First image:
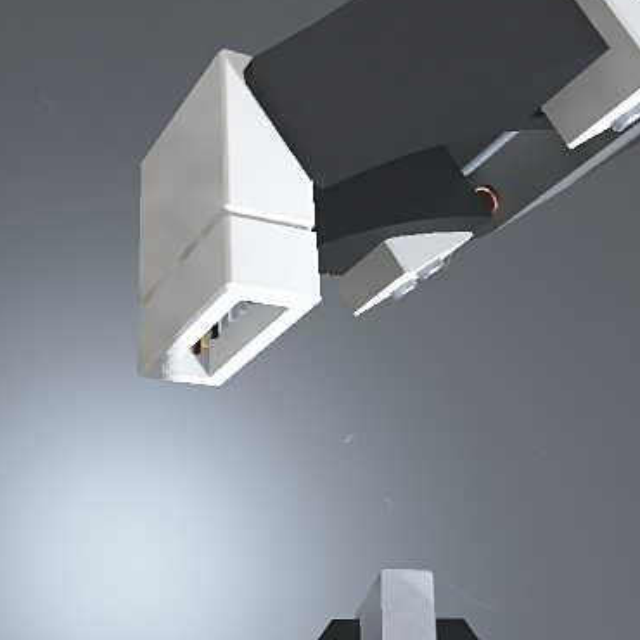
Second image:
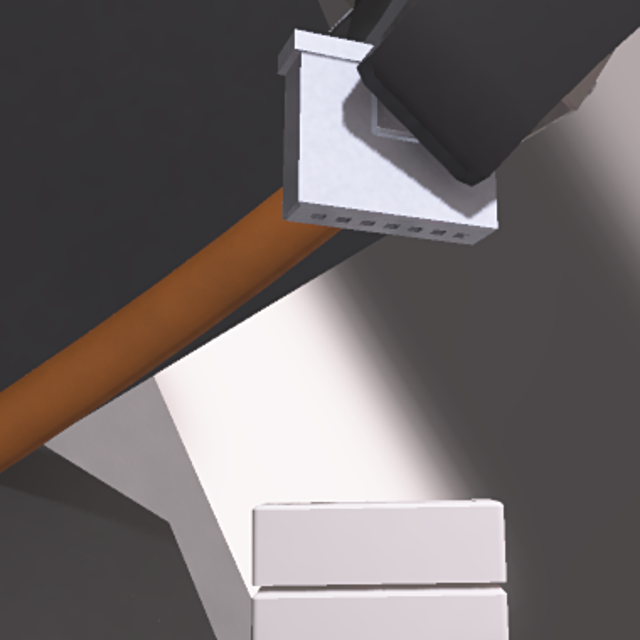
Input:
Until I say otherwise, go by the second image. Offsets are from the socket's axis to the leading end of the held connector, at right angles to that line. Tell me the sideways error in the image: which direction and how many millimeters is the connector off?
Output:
Right, 1.9 mm
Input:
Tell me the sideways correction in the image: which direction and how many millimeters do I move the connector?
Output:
Left, 1.9 mm
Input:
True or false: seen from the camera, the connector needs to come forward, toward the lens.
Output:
False
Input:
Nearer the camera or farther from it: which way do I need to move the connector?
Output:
Farther from it.
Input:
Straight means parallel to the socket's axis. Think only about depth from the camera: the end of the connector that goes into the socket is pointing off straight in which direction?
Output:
Toward the camera
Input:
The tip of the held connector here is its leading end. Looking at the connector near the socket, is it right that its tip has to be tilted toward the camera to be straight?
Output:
No
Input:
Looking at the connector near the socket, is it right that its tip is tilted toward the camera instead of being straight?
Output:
Yes
